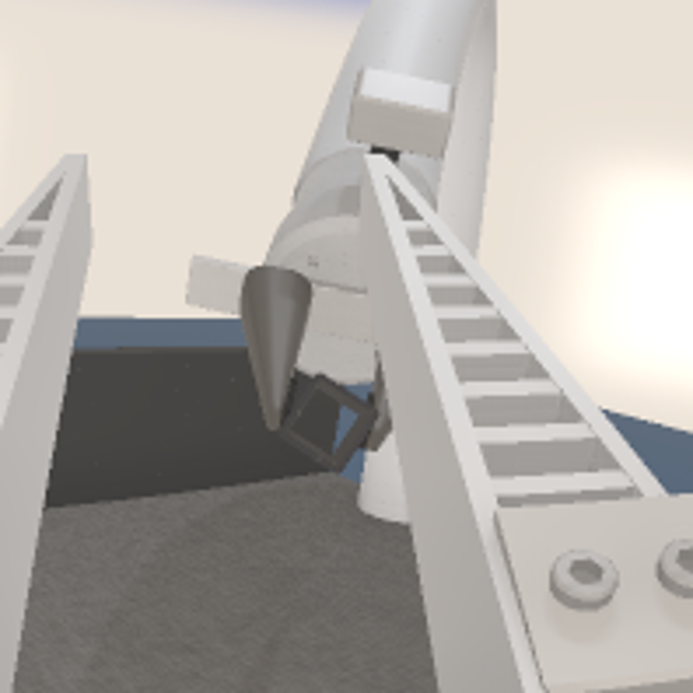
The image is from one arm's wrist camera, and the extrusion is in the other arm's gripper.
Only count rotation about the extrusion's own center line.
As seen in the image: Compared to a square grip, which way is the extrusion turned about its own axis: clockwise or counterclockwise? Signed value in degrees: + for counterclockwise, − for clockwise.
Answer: -22
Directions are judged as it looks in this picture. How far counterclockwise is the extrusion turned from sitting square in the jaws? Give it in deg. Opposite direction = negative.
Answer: -22
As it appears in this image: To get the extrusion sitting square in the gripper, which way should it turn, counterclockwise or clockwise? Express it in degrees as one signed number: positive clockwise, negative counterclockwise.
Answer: -22
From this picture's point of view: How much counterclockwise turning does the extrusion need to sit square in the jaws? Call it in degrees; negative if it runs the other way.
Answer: 22
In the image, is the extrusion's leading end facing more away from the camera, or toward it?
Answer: toward
